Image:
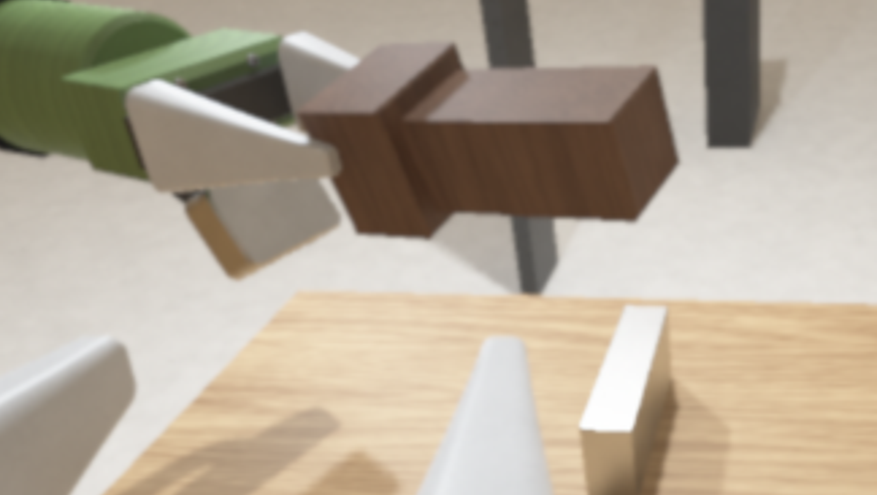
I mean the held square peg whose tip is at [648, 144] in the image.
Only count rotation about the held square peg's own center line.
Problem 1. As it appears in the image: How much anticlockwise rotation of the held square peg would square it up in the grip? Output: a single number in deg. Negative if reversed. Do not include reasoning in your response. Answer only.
-11.8
